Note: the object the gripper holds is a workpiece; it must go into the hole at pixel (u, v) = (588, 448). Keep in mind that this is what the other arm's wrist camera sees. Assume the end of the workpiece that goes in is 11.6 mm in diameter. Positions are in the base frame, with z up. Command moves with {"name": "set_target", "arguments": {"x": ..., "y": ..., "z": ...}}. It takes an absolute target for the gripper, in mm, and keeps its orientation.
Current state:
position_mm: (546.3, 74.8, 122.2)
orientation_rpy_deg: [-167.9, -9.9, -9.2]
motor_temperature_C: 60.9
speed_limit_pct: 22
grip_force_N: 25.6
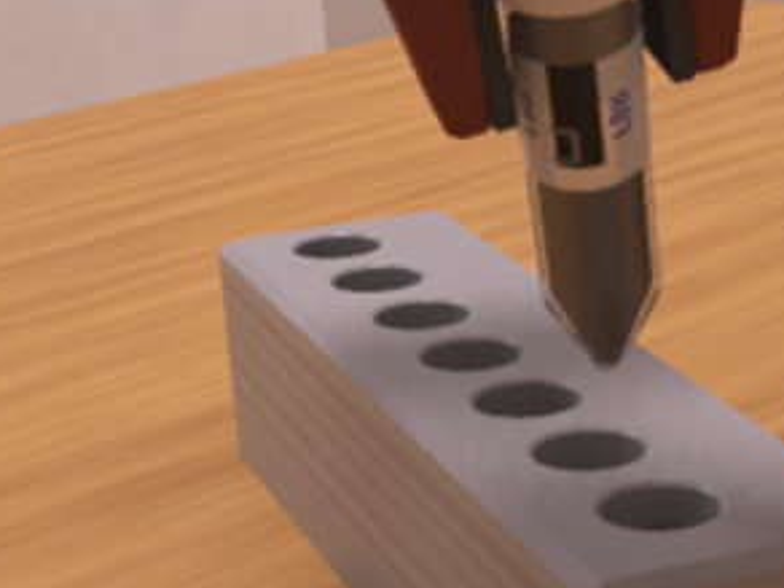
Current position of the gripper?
(546.3, 74.8, 122.2)
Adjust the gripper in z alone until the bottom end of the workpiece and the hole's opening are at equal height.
{"name": "set_target", "arguments": {"x": 546.3, "y": 74.8, "z": 109.1}}
